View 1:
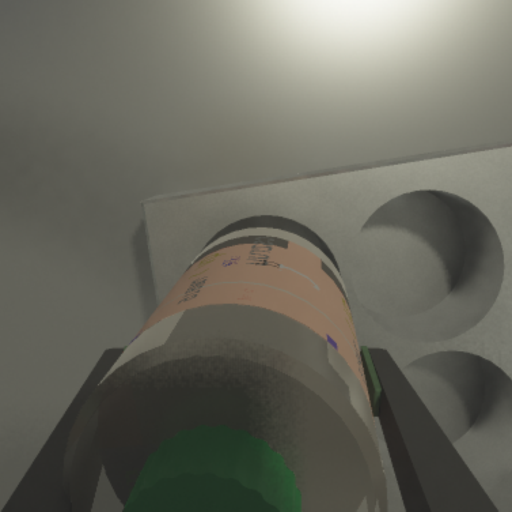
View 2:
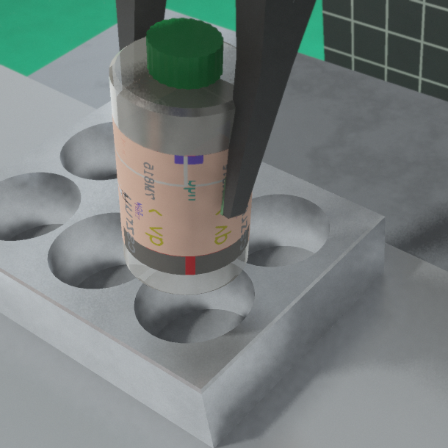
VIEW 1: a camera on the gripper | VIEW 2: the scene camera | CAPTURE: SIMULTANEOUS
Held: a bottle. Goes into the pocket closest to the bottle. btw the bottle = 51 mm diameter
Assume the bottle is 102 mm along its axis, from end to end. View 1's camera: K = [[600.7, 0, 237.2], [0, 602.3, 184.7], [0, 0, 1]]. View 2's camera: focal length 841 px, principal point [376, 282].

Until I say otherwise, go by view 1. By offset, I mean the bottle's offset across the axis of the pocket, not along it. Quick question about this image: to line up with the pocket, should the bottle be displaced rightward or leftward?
It should be displaced rightward.
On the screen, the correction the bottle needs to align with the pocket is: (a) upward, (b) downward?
(b) downward
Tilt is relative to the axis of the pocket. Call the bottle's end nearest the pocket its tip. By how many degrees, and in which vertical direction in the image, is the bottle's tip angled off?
5° up
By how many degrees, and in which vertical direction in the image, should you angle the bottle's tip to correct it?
5° down
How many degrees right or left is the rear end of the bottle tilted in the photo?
7° left.
